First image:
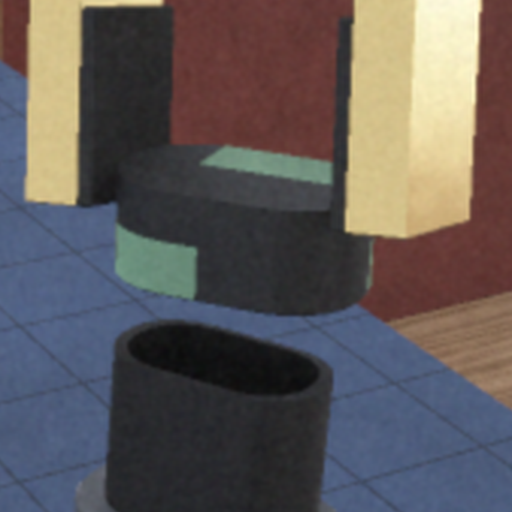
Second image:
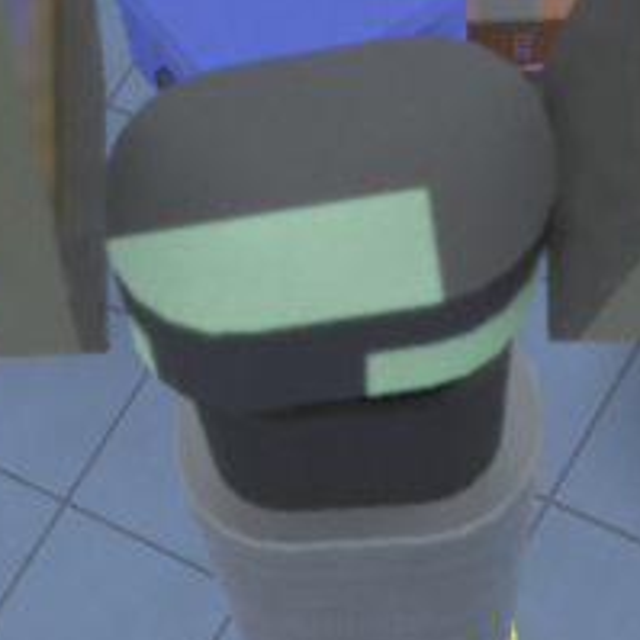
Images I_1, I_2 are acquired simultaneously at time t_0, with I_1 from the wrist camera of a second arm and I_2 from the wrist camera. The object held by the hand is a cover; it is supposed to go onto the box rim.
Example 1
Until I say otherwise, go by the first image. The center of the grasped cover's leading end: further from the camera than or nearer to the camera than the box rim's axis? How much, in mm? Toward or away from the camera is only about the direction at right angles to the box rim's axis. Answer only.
Further, 1.3 mm

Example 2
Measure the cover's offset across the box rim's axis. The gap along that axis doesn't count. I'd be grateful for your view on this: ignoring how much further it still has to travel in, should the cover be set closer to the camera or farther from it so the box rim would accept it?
closer

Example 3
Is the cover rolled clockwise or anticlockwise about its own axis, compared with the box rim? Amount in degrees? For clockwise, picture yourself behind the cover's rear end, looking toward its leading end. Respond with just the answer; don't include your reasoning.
Anticlockwise, 6°

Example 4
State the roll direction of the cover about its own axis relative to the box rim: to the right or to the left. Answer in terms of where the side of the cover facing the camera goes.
Right

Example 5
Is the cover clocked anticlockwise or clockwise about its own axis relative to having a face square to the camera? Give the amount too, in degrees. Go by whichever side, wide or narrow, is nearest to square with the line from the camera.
Clockwise, 20°

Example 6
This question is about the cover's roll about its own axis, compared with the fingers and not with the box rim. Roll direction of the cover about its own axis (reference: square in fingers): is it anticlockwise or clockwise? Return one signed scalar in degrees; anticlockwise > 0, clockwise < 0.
5

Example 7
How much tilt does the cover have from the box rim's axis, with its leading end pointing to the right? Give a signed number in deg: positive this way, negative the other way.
2

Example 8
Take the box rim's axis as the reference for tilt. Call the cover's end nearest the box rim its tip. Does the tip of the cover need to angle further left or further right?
Further left

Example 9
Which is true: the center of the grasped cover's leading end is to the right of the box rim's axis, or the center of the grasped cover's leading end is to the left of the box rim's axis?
Right

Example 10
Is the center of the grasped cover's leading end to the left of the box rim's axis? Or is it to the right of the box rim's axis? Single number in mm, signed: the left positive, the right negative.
-1.4
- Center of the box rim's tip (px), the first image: [222, 358]
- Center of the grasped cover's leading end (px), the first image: [240, 277]
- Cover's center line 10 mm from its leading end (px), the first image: [244, 204]
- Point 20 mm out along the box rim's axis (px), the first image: [235, 216]
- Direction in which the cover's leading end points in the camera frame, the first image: [-0.02, 0.95, 0.32]
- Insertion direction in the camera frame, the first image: [-0.06, 0.94, 0.34]
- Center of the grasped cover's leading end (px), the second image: [327, 275]
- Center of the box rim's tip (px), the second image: [343, 319]
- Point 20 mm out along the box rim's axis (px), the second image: [329, 196]
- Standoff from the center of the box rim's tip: 11.2 mm
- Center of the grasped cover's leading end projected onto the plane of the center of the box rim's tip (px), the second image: [335, 338]
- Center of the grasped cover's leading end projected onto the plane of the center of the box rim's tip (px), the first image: [234, 355]

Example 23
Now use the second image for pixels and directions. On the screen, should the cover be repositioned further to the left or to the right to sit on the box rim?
It should be repositioned further to the right.

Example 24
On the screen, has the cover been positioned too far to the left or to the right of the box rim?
It has been positioned too far to the left.
